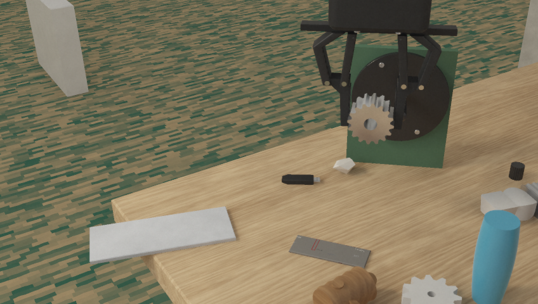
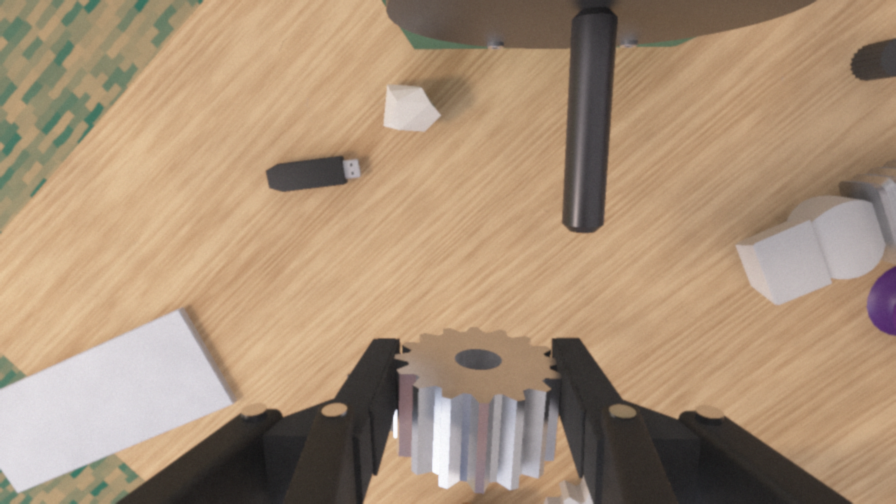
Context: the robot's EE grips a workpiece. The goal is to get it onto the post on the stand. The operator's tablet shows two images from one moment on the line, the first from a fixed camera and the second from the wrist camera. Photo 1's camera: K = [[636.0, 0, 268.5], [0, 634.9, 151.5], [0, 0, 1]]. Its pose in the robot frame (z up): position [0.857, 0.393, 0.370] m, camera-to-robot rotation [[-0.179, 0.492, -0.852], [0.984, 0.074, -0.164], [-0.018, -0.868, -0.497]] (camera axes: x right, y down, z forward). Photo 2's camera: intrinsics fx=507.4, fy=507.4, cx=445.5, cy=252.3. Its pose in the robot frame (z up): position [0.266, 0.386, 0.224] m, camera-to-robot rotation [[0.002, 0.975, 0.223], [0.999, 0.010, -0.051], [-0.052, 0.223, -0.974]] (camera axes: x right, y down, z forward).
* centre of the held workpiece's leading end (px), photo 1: (372, 113)
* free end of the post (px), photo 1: (400, 117)
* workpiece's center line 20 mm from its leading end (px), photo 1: (370, 123)
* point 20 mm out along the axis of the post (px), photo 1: (400, 127)
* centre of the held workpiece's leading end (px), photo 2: (478, 359)
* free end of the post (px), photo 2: (582, 230)
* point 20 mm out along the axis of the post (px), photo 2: (578, 302)
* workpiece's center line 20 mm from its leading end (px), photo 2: (474, 430)
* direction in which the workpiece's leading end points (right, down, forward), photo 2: [0.03, -0.97, -0.24]
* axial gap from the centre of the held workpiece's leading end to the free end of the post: 29.4 mm
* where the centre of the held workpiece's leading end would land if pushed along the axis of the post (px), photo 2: (479, 243)
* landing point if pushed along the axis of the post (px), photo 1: (373, 99)

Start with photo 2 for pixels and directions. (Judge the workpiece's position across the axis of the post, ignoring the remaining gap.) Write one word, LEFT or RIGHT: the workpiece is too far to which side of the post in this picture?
LEFT

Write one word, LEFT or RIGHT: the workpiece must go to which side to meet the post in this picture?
RIGHT

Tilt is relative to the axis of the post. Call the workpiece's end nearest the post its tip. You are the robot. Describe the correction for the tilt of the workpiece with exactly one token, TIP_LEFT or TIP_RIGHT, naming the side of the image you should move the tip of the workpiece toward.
TIP_LEFT

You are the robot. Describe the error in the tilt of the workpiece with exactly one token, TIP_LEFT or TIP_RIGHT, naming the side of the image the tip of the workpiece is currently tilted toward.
TIP_RIGHT

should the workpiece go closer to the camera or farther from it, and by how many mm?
farther from the camera, 20.5 mm

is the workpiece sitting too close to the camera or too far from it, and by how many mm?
too close to the camera, 20.5 mm

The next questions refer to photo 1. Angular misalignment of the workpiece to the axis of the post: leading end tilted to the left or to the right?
right

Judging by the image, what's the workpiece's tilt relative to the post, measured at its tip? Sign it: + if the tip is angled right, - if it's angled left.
2.0°
